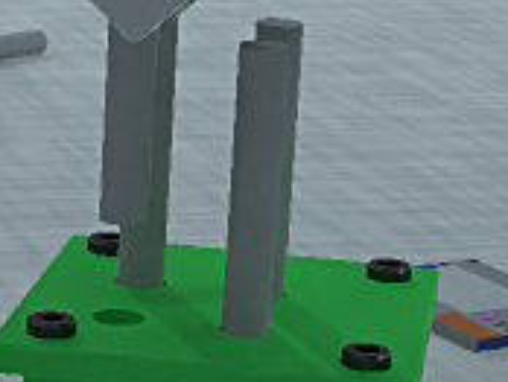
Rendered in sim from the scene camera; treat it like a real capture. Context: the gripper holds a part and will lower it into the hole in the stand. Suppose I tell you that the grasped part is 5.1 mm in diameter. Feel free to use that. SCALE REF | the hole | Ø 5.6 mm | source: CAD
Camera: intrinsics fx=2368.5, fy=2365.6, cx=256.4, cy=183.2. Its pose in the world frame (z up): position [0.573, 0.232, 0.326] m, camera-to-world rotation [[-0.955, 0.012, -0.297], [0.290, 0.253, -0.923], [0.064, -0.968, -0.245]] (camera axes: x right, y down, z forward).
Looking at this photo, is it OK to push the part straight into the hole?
Yes. It's lined up and straight, so guide it straight in.
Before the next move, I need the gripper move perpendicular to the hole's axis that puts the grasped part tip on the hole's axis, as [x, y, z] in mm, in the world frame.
[0.0, 0.0, 0.0]
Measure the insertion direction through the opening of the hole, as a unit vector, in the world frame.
[0.00, 0.00, -1.00]
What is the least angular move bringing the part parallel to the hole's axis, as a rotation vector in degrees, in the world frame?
[0, 0, 0]
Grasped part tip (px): [123, 219]
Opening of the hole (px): [118, 317]
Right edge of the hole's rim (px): [145, 318]
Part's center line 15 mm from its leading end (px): [131, 76]
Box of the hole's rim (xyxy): [91, 309, 145, 325]
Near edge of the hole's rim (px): [118, 325]
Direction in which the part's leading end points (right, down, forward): [-0.06, 0.97, 0.24]
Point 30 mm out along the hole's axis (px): [133, 33]
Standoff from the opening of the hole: 10.5 mm
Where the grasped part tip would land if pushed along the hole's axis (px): [118, 317]
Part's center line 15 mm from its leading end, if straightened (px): [131, 76]
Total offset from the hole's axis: 0.1 mm
